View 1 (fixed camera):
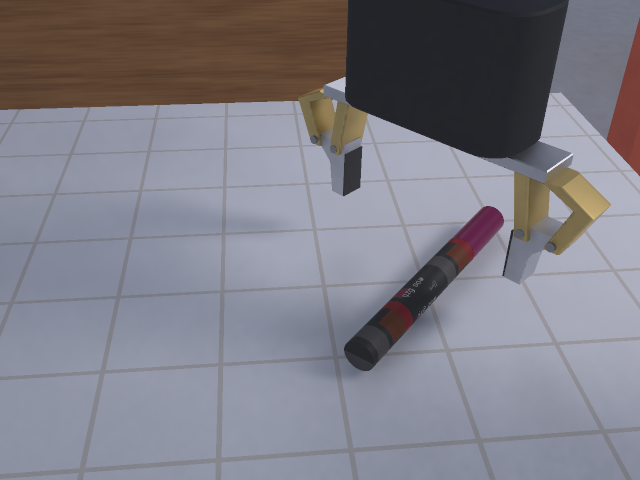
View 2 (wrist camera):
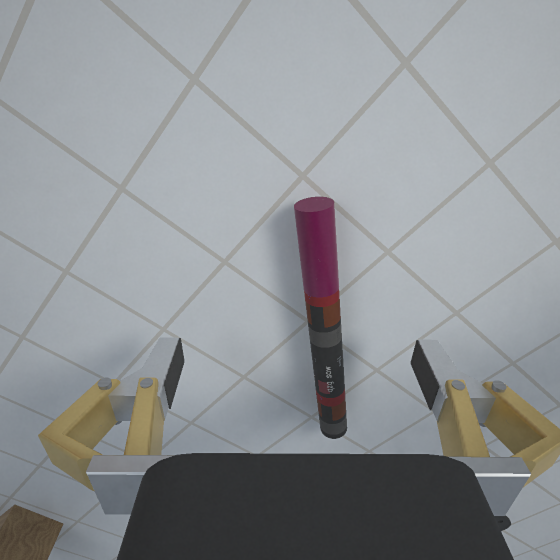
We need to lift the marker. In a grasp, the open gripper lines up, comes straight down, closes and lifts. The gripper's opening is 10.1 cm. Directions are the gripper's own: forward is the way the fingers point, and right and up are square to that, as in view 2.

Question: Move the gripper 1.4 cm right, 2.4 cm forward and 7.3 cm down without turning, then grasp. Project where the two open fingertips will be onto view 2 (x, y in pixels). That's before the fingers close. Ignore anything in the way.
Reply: (230, 415) and (400, 416)

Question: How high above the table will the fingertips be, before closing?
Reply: 0.4 cm

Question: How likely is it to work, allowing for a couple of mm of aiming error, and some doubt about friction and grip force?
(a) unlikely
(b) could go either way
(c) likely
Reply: c

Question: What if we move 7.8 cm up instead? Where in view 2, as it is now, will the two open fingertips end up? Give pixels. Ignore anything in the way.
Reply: (153, 171) and (460, 175)

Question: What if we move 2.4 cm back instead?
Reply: (169, 392) and (432, 394)

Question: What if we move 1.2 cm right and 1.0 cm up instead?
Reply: (208, 332) and (445, 334)

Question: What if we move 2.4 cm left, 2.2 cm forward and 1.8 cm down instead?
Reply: (149, 345) and (346, 346)

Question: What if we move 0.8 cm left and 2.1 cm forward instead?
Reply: (175, 320) and (383, 322)

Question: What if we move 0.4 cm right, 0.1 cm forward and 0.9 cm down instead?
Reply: (194, 362) and (416, 364)
